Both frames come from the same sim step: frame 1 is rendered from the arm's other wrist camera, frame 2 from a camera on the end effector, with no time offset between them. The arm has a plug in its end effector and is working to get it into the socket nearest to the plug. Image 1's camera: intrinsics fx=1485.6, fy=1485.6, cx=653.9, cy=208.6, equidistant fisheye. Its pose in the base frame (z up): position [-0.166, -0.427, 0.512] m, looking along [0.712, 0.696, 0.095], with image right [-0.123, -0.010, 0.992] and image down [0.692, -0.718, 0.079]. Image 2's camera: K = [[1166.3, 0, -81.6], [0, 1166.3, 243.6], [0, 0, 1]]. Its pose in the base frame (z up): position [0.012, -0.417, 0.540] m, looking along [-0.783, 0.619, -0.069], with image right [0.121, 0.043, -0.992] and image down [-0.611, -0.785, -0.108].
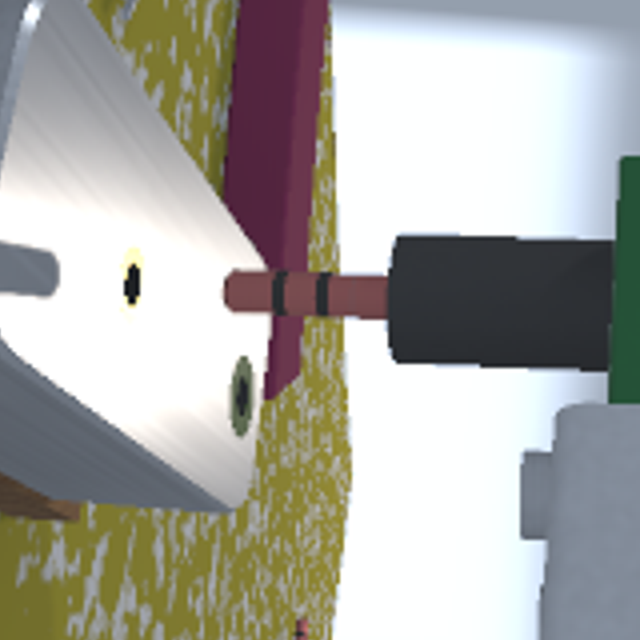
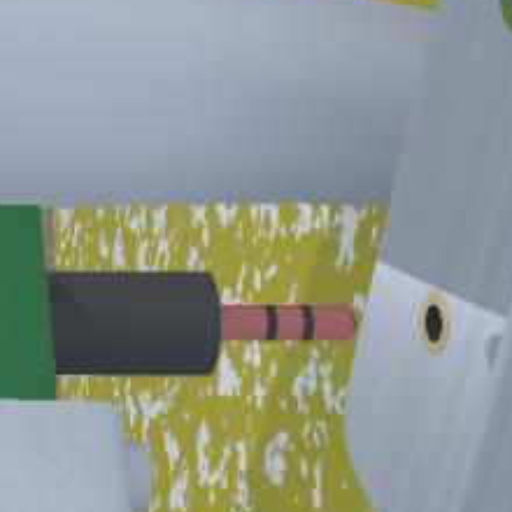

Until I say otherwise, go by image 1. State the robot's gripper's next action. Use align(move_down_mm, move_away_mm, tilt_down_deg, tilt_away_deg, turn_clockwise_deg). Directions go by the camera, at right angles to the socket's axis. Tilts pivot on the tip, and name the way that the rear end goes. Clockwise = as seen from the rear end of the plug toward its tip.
align(-0.1, -0.1, 0, 0, 0)
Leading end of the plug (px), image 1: (227, 290)
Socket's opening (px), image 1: (132, 285)
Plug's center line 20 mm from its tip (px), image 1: (475, 301)
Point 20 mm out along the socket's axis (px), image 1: (372, 296)
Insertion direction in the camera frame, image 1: [-1.00, -0.03, 0.02]
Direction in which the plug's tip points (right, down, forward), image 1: [-1.00, -0.03, 0.02]
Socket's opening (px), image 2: (433, 323)
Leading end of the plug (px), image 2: (351, 323)
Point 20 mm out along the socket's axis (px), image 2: (229, 323)
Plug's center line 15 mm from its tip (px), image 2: (197, 323)
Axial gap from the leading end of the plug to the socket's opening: 8 mm
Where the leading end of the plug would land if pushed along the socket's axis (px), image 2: (434, 323)
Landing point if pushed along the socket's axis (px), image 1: (132, 286)
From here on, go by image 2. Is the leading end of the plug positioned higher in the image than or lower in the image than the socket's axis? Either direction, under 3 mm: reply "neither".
neither
